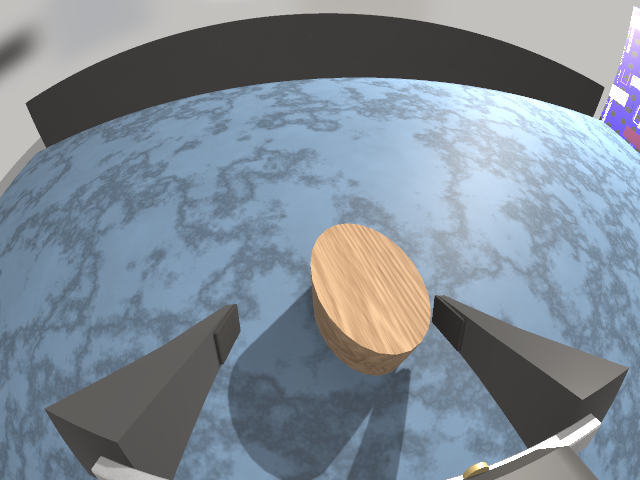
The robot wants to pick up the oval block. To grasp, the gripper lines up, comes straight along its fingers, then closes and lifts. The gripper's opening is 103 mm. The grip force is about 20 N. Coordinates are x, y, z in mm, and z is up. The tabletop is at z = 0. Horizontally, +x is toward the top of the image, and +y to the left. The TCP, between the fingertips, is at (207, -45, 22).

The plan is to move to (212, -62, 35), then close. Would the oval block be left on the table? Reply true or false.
false

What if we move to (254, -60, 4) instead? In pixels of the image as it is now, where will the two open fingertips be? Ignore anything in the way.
(279, 264) and (429, 258)

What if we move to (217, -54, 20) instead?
(259, 302) and (443, 293)
